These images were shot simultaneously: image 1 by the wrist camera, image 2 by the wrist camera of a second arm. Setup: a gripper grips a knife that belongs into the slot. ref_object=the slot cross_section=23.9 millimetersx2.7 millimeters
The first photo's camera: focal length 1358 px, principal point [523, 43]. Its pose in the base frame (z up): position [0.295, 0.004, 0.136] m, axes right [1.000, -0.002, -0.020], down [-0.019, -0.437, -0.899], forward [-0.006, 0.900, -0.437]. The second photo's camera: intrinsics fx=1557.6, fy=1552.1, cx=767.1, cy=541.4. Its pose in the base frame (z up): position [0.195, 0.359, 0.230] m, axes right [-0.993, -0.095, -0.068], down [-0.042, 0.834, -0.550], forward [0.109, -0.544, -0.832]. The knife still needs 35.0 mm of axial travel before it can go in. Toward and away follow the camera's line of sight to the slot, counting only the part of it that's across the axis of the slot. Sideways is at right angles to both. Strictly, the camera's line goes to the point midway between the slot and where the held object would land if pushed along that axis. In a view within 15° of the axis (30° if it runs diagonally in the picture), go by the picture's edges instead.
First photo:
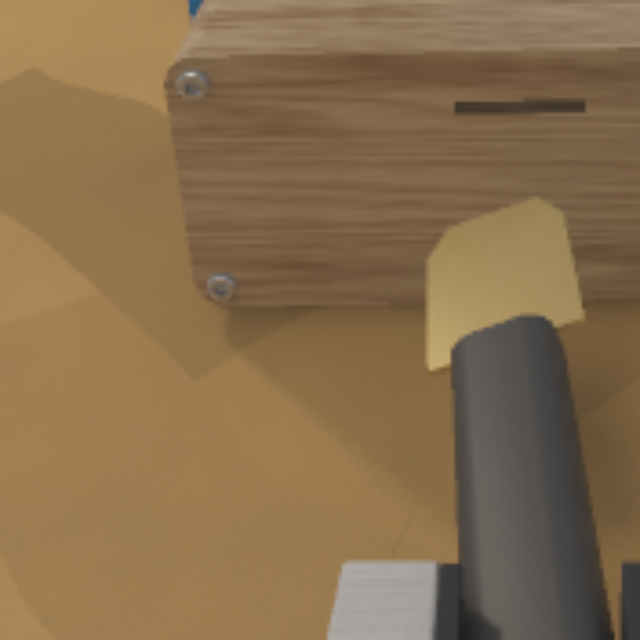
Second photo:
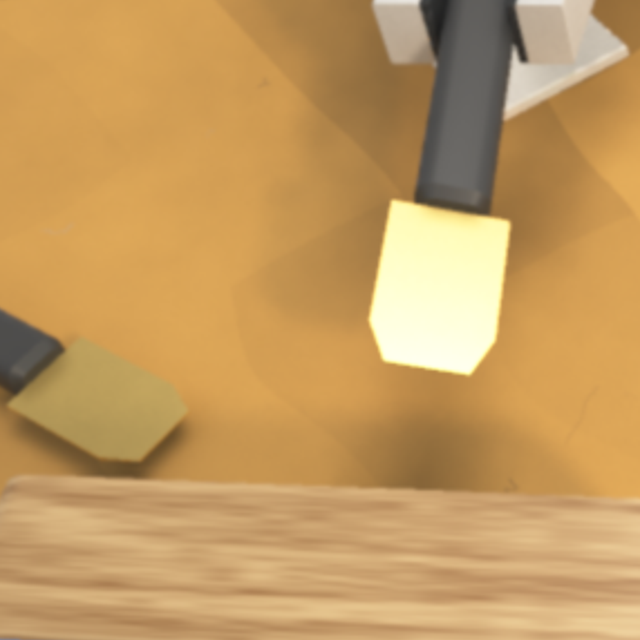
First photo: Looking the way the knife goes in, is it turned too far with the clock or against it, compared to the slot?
Against it
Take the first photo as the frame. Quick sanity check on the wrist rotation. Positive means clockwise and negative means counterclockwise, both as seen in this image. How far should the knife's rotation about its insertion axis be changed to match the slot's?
18.6°
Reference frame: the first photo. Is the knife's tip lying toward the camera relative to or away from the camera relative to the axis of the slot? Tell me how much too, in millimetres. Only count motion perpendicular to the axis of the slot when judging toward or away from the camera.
Away, 0.2 mm
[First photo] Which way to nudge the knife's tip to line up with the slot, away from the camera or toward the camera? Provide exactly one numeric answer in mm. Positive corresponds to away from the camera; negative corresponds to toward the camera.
-0.2
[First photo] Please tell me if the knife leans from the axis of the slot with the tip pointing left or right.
Left
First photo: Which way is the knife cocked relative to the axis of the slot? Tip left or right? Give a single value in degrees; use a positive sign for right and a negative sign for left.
-4.0
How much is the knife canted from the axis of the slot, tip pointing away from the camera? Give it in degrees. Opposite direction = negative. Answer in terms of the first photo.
3.9
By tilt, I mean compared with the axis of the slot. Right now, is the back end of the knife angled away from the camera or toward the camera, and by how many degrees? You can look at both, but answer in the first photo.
Toward the camera, 3.9 degrees
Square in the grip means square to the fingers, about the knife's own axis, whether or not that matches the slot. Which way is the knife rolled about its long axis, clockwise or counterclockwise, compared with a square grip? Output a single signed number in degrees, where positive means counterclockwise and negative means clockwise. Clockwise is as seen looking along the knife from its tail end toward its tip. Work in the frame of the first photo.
18.7
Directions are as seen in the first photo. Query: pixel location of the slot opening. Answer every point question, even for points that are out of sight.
[519, 107]
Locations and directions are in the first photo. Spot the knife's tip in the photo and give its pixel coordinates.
[493, 213]
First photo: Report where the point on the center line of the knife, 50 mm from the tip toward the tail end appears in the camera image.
[514, 410]
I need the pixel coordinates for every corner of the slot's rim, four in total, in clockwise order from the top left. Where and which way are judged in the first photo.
[453, 102], [585, 99], [585, 112], [454, 115]
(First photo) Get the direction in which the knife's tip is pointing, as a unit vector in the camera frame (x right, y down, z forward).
[-0.07, -0.37, 0.92]
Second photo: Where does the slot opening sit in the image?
[358, 526]
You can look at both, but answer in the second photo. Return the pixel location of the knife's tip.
[427, 367]
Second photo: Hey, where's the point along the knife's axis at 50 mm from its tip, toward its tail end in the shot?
[459, 160]
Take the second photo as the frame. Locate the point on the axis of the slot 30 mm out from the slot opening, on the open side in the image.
[397, 388]
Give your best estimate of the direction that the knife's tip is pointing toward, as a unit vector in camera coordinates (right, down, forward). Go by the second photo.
[-0.02, 0.87, -0.49]
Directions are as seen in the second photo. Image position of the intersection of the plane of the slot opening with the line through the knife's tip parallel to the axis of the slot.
[382, 527]
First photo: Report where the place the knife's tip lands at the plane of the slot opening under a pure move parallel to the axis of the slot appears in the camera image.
[496, 107]
